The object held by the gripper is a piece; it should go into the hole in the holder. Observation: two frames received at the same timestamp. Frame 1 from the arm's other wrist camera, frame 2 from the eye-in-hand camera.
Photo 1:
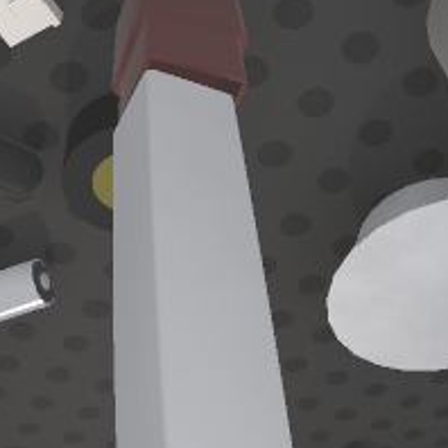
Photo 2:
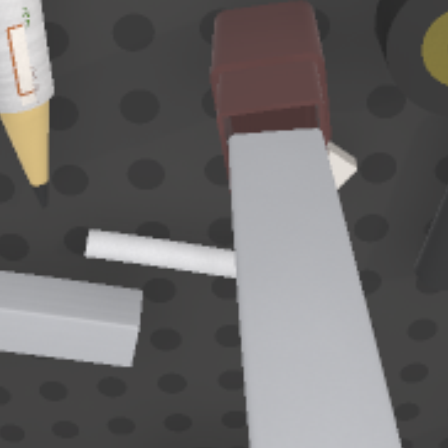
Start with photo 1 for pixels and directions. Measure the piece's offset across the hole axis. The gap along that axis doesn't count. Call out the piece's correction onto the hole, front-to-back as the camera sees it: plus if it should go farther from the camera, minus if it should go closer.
+1.1 mm
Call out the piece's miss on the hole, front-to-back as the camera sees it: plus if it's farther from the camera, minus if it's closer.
-1.1 mm
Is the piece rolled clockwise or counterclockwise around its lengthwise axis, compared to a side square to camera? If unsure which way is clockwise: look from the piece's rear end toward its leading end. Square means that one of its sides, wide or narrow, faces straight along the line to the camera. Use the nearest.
Clockwise
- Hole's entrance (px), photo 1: (181, 107)
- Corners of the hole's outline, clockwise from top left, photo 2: (222, 117), (318, 104), (325, 181), (236, 193)
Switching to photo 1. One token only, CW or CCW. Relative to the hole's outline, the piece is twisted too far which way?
CW
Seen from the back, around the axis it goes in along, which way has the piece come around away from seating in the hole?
Clockwise
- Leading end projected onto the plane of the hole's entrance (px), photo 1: (171, 104)
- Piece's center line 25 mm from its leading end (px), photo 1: (178, 190)
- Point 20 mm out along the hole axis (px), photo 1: (184, 159)
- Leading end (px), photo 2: (276, 171)
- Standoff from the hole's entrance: 5.2 mm
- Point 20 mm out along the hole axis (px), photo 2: (279, 199)
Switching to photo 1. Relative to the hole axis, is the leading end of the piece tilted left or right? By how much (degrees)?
1 degree left
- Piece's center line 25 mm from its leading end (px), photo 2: (286, 234)
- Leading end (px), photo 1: (172, 116)
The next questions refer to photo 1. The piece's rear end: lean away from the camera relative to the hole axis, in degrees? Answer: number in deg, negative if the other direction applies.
+3
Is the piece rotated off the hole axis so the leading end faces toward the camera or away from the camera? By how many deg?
3 degrees toward
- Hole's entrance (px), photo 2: (275, 150)
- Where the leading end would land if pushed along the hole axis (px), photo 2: (275, 158)
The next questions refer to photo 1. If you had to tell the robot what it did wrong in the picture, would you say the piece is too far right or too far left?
I'd say it's too far left.
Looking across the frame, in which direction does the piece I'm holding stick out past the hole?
To the left.
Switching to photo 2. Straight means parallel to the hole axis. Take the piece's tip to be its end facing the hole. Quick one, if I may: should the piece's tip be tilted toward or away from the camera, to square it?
Toward
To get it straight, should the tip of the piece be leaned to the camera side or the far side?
Lean it 2° to the camera side.
